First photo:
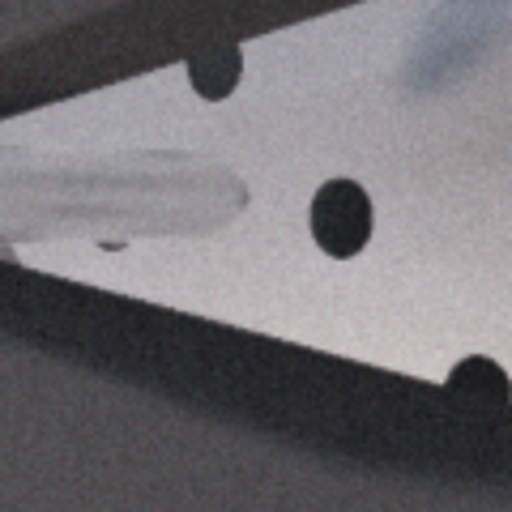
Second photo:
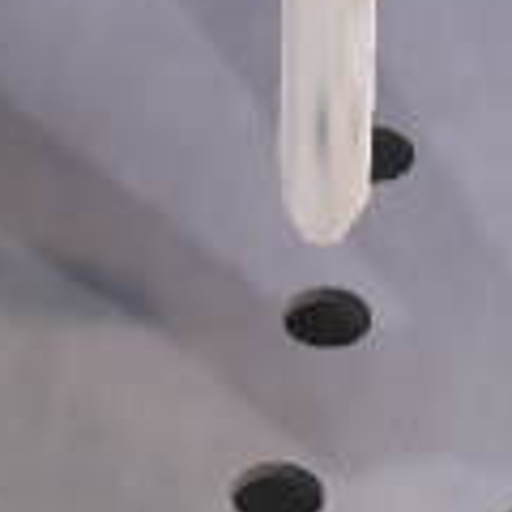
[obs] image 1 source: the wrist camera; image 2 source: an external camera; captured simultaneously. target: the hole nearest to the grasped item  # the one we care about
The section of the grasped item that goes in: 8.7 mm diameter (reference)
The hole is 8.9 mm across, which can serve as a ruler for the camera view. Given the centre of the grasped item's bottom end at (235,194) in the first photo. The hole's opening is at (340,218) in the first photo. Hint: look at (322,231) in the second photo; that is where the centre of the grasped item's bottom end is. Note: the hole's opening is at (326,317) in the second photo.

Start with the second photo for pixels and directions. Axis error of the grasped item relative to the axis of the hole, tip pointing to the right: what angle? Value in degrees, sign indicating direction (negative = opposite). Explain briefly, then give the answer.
Tip at (322,231)
20 mm back along its center line: (327,74)
If it were straight, that would be at (328,72)
The difference has a component of 1.8 px to the left
At about 10.71 px/mm, that's 1.8 / 10.71 = 0.2 mm
Its back end leans asin(0.2 / 20) = 1° that way, so its tip points to the right
Answer: 1
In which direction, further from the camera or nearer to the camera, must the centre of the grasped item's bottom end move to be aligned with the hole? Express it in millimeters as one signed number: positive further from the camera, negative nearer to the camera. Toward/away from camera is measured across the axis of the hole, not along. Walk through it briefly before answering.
The second photo: tip at (322,231), hole at (326,317)
The first photo: tip at (235,194), hole at (340,218)
Let g be the gap along the axis, d the offset away from the second photo's camera, and s the offset to the right in the second photo
s ≈ -0.7 mm
In the second photo it looks 8.3 mm out along the axis: 0.73 g + 0.68 d = 8.3
In the first photo it looks 10.8 mm out along the axis: 0.58 g - 0.64 d + 0.51 s = 10.8
Solving: g = 15.0 mm, d = -3.9 mm
Answer: 3.9
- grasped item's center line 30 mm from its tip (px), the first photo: (15,194)
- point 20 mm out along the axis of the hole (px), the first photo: (224,224)
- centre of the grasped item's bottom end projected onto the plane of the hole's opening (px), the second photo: (318,343)
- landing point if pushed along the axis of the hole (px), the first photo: (320,191)
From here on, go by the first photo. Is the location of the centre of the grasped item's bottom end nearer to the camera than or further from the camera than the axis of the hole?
further
